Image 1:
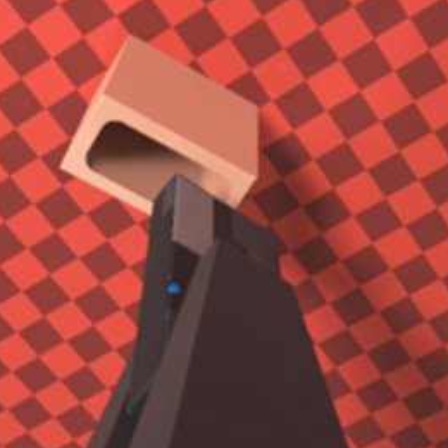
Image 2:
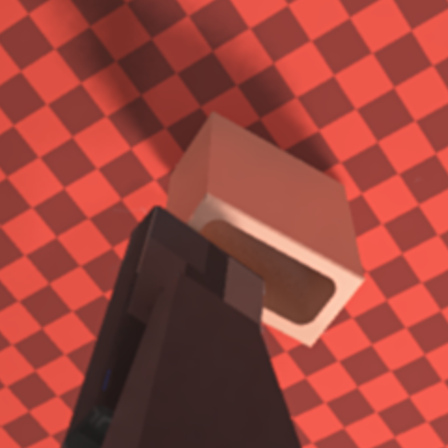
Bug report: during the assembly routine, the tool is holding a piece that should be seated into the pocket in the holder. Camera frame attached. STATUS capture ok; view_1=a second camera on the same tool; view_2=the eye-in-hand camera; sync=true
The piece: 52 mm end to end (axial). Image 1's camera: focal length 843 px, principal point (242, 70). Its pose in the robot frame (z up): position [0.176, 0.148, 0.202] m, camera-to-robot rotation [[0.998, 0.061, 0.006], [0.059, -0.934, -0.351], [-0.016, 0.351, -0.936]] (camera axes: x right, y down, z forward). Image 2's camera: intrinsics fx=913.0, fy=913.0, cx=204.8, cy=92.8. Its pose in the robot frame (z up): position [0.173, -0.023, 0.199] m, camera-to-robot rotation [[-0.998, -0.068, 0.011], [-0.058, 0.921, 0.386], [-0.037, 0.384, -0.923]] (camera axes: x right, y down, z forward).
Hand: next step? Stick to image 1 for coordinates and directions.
Swing the piece's back end 3° left, pivoting on its tip. Turn it 6° counterclockwise, as seen from its back end. Move the piece 12.2 mm left and 4.8 mm to the near side. Then guide it straight in.
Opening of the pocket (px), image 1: (158, 174)
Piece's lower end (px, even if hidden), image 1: (215, 219)
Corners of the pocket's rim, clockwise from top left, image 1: (108, 114), (236, 183), (205, 230), (79, 164)
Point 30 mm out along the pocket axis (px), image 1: (137, 261)
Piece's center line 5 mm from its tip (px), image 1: (215, 234)
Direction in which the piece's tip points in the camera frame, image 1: [-0.03, -0.38, 0.92]
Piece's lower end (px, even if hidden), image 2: (198, 256)
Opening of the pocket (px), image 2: (260, 273)
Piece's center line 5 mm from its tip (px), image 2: (195, 272)
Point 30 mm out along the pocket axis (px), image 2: (264, 384)
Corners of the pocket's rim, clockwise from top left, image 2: (212, 213), (343, 284), (306, 330), (177, 262)
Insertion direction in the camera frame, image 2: [0.04, -0.38, 0.92]
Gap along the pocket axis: 5.3 mm
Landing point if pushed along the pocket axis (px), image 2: (199, 240)
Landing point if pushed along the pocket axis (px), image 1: (216, 205)
